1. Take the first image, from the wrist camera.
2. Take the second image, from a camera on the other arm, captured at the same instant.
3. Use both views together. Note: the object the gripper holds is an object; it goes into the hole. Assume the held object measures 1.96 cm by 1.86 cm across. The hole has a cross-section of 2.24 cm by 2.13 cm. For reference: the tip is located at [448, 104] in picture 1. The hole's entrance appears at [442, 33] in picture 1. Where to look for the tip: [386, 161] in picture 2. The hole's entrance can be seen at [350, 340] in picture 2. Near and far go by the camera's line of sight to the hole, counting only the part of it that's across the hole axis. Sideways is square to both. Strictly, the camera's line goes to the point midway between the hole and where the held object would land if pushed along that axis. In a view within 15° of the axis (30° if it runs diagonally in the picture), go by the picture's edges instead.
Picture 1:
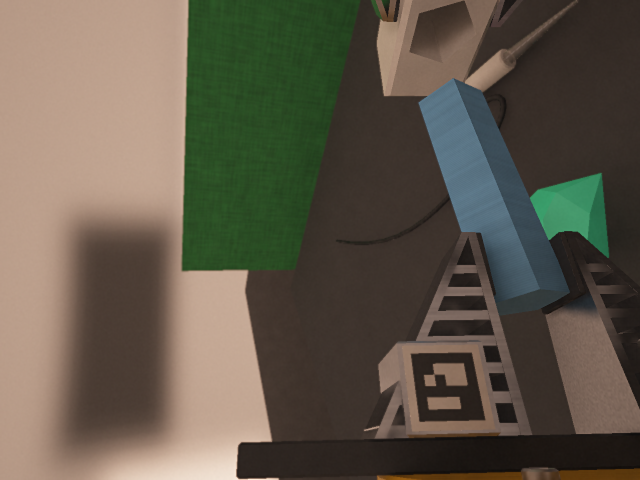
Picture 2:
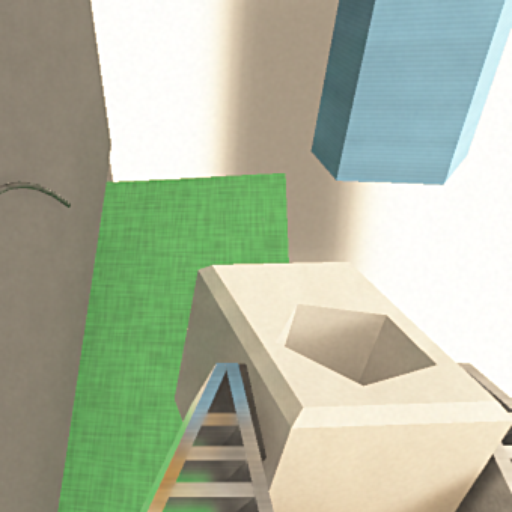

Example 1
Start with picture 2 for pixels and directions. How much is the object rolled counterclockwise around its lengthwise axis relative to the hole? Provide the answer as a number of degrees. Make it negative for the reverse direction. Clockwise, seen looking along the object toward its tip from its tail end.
28

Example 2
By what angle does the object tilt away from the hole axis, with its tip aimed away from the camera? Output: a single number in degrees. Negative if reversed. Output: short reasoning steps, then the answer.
Tip at [386, 161]
10 mm back along its center line: [407, 83]
If it were straight, that would be at [414, 82]
The difference has a component of 0.9 px toward the camera
At about 1.56 px/mm, that's 0.9 / 1.56 = 0.6 mm
Its tail end leans asin(0.6 / 10) = 3° that way, so its tip points away from the camera
=> 3

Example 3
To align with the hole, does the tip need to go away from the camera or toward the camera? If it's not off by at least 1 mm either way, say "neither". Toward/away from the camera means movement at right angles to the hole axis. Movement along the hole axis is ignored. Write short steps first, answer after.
Picture 2: tip at [386, 161], hole at [350, 340]
Picture 1: tip at [448, 104], hole at [442, 33]
Let g be the gap along the axis, d the offset away from picture 2's camera, and s the offset to the right in picture 2
s ≈ -3.7 mm
In picture 2 it looks 24.8 mm out along the axis: 0.87 g + 0.5 d + 0.01 s = 24.8
In picture 1 it looks -3.6 mm across the axis (right is positive): -0.9 d - 0.44 s = -3.6
Solving: g = 25.2 mm, d = 5.8 mm
=> Toward

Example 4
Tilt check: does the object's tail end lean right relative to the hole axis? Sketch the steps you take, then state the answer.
Tip at [386, 161]
10 mm back along its center line: [407, 83]
If it were straight, that would be at [414, 82]
The difference has a component of 6.7 px left
At about 8.82 px/mm, that's 6.7 / 8.82 = 0.8 mm
Its tail end leans asin(0.8 / 10) = 5° that way, so its tip points right
=> No
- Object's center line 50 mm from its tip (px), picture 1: [500, 240]
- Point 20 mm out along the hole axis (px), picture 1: [452, 74]
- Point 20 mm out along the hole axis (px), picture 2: [398, 217]
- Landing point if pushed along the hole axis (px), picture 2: [331, 316]
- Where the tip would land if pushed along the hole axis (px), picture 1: [435, 52]

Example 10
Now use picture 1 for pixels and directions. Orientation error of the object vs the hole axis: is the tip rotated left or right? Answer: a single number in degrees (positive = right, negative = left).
-5

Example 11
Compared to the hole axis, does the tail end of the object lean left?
No
